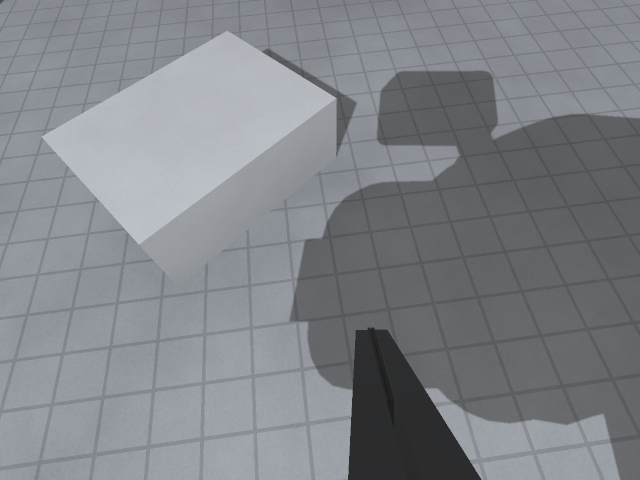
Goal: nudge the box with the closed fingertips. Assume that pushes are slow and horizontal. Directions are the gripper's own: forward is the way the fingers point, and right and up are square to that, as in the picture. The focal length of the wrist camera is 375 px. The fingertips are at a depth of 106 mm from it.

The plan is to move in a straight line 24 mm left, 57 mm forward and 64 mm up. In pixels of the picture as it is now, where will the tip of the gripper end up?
(294, 133)

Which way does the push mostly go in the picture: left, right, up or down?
up

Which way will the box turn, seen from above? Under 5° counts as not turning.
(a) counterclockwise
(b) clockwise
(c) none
a
